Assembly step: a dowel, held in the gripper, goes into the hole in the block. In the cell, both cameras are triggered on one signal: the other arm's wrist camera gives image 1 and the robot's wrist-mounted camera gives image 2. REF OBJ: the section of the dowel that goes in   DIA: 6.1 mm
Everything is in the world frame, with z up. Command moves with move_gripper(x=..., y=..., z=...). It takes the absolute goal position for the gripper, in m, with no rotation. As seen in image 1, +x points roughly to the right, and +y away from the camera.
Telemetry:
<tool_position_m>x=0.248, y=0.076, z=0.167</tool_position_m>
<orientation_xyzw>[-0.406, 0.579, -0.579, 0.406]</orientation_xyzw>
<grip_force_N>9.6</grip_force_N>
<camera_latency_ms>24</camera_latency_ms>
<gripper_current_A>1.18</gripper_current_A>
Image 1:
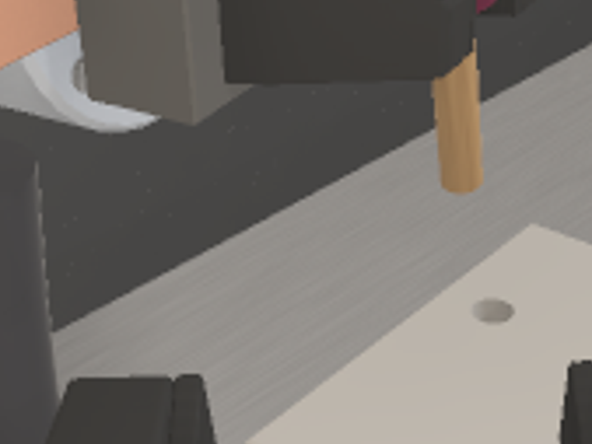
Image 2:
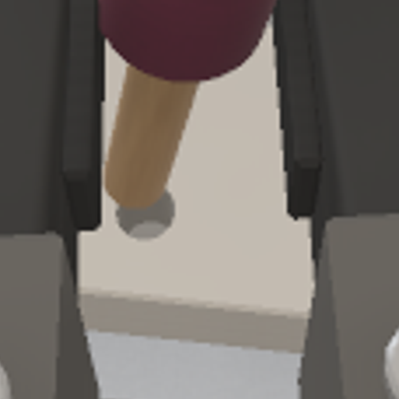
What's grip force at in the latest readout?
9.6 N
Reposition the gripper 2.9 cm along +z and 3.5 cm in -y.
move_gripper(x=0.248, y=0.041, z=0.196)
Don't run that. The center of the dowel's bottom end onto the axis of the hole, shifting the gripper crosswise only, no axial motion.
move_gripper(x=0.253, y=0.074, z=0.167)
